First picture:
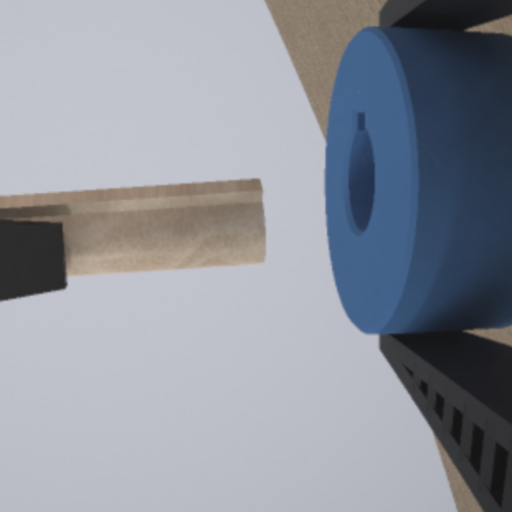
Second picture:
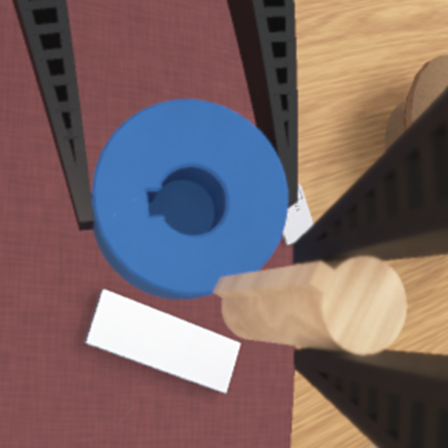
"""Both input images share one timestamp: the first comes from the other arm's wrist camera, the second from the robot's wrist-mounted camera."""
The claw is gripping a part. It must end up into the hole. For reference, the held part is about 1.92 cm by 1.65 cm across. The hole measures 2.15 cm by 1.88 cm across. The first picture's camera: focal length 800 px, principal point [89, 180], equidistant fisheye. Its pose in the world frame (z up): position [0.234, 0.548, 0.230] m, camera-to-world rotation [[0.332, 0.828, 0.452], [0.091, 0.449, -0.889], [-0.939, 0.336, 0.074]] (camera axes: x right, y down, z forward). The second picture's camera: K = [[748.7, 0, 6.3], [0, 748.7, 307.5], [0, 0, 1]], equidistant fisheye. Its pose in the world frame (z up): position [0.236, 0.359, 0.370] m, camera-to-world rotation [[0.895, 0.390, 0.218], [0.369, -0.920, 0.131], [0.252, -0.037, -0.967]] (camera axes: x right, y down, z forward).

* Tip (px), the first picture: [260, 225]
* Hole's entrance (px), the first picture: [357, 178]
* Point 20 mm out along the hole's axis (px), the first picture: [249, 178]
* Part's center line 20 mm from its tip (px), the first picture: [167, 231]
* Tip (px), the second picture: [252, 306]
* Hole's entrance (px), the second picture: [192, 200]
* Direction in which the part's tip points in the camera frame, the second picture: [0.02, 0.00, 1.00]
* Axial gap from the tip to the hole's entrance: 13 mm
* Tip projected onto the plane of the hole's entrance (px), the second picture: [241, 308]
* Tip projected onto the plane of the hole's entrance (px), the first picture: [318, 224]
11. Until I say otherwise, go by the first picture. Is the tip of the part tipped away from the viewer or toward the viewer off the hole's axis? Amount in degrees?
2 degrees toward
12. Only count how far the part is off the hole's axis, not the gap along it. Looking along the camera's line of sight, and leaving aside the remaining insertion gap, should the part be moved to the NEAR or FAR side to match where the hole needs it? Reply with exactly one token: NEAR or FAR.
NEAR
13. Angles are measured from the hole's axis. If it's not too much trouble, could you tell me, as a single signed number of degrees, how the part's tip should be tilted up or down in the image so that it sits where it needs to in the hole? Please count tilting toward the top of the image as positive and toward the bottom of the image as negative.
-4°
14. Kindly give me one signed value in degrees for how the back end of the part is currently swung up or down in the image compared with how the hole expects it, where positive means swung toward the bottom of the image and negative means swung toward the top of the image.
+4°
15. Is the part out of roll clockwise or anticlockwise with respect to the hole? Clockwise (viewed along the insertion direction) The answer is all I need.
Clockwise
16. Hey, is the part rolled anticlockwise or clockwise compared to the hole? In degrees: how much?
34 degrees clockwise
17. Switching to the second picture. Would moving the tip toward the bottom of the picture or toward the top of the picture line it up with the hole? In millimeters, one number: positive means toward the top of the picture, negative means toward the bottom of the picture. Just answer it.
+29
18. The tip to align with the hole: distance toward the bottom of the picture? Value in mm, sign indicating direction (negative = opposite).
-29
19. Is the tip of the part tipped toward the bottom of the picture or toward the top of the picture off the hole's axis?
Up
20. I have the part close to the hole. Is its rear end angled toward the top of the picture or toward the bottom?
Bottom
